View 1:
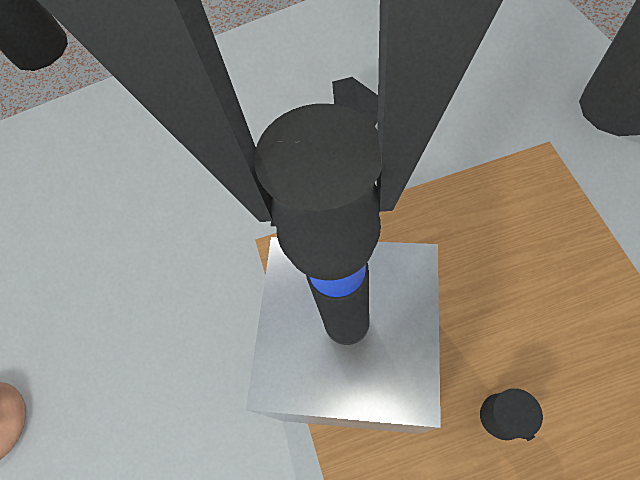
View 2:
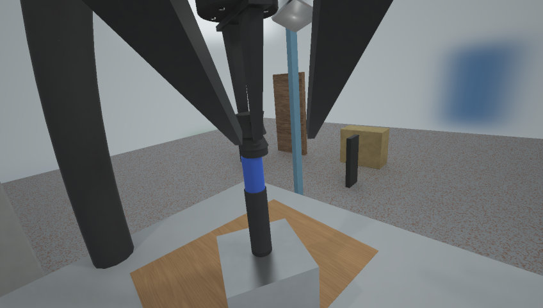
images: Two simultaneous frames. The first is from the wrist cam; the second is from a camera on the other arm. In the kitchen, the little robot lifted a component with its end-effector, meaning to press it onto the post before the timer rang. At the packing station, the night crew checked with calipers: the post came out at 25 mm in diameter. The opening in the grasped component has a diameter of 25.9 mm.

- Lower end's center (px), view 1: (329, 238)
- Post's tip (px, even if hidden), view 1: (328, 226)
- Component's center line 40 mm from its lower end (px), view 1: (321, 174)
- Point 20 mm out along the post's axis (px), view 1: (323, 199)
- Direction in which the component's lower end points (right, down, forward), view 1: [0.08, 0.43, 0.90]
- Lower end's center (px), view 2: (255, 154)
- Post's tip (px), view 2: (251, 155)
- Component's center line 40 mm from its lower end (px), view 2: (250, 120)
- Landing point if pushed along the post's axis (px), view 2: (255, 154)
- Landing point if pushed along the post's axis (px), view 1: (329, 238)

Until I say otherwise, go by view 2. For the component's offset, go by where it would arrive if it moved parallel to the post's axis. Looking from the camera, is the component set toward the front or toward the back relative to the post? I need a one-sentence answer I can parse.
It is set toward the back.

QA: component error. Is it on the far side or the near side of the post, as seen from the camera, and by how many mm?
Far side, 1.7 mm

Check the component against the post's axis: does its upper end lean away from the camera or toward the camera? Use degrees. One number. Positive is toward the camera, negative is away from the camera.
-1

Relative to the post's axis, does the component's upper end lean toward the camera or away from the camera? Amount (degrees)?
Away, 1°

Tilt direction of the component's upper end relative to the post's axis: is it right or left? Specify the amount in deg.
Left, 1°
